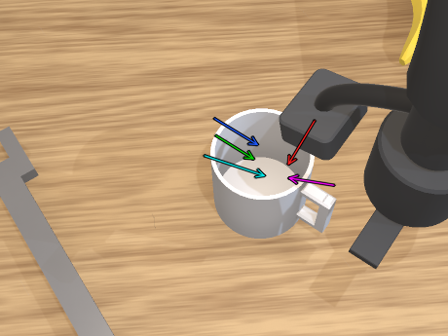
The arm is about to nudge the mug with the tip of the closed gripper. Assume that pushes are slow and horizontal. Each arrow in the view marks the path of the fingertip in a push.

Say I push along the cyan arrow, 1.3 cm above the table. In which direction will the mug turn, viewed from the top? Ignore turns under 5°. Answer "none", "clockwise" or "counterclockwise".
clockwise
